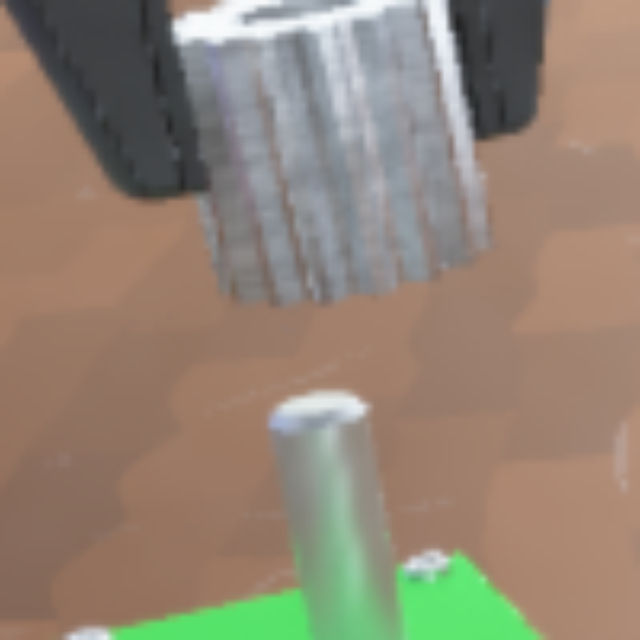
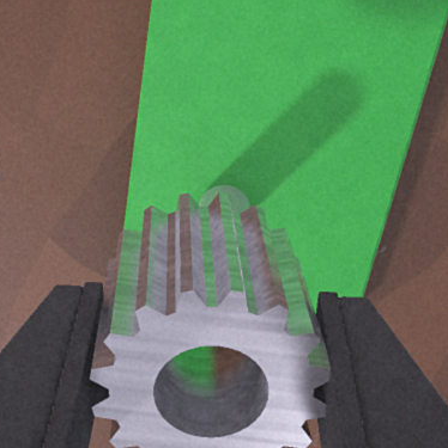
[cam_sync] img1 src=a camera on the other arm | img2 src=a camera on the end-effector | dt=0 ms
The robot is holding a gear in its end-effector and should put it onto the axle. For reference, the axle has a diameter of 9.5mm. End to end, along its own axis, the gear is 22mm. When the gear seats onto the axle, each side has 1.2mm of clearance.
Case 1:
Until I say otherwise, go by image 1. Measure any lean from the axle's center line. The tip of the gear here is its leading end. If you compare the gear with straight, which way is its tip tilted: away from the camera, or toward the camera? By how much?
Away from the camera, 3 degrees

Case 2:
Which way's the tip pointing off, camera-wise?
Away from the camera.

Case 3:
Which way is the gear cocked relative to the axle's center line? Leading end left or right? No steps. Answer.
Right

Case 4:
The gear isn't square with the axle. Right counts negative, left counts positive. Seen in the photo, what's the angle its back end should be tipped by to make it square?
-3°

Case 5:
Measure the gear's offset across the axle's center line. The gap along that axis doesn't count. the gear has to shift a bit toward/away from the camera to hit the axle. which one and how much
away, 10 mm

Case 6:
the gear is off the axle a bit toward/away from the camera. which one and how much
toward, 10 mm

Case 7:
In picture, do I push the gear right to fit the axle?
No

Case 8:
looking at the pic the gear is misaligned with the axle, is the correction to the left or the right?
to the left
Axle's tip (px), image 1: [314, 403]
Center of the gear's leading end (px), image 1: [358, 263]
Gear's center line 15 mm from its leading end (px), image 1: [320, 95]
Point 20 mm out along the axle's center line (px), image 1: [275, 193]
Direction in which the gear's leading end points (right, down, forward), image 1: [0.14, 0.88, 0.45]
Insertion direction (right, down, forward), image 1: [0.10, 0.91, 0.40]
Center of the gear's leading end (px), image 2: [203, 278]
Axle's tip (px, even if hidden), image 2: [224, 288]
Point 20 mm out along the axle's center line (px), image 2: [224, 374]
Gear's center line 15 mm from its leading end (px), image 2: [208, 349]
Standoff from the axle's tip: 0.014 m
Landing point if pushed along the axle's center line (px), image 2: [205, 225]
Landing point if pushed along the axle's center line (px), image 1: [385, 418]
